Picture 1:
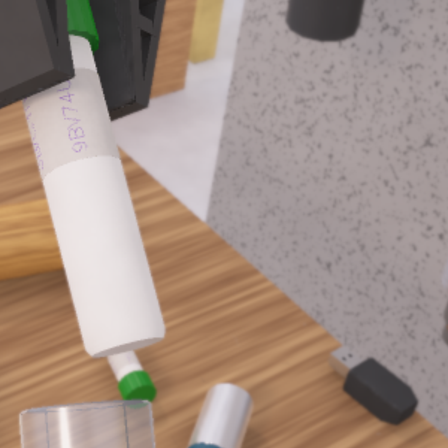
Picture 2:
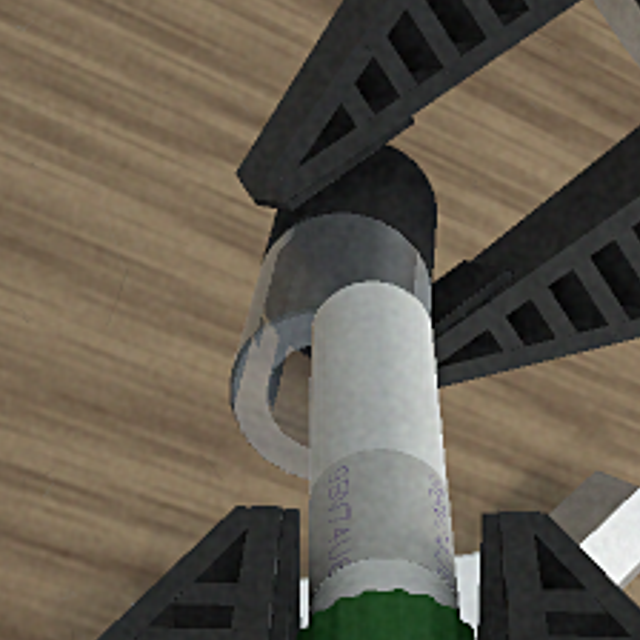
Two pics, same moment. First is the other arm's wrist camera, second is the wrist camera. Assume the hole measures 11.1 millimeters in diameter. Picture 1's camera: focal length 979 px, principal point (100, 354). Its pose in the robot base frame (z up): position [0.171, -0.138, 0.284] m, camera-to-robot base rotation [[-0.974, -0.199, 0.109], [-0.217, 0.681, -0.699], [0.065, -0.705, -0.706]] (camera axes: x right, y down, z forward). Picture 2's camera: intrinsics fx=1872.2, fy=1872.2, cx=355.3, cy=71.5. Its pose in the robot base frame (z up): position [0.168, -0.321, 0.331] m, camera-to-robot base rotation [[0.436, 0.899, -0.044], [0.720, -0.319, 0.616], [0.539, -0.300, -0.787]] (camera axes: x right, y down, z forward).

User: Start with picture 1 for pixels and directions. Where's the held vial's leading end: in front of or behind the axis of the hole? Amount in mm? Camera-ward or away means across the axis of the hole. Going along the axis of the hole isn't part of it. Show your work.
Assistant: Picture 1: leading end at (127, 347), hole at (84, 406)
Picture 2: leading end at (371, 327), hole at (326, 397)
Let g be the gap along the axis, d the offset away from picture 1's camera, and s the offset to the right in picture 1
s ≈ 6.3 mm
In picture 1 it looks 7.1 mm out along the axis: 1.0 g - 0.06 d = 7.1
In picture 2 it looks 2.8 mm across the axis (right is positive): -0.74 d - 0.67 s = 2.8
Solving: g = 6.5 mm, d = -9.5 mm
So: 9.5 mm in front

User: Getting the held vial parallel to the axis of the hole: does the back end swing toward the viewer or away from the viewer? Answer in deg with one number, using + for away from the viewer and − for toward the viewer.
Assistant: 0

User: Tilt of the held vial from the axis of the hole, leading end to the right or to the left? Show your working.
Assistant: Leading end at (127, 347)
30 mm back along its center line: (70, 128)
If it were straight, that would be at (107, 121)
The difference has a component of 36.9 px to the left
At about 7.6 px/mm, that's 36.9 / 7.6 = 4.9 mm
Its back end leans asin(4.9 / 30) = 9° that way, so its leading end points to the right
So: right
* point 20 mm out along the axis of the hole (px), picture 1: (72, 263)
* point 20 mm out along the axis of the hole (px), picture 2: (306, 513)
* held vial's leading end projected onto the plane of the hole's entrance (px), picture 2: (375, 295)
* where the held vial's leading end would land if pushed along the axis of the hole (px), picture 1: (132, 398)

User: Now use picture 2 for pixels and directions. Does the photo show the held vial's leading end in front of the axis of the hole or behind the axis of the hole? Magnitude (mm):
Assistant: 11.0 mm in front

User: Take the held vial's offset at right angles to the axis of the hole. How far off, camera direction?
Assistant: 11.0 mm too close to the camera.
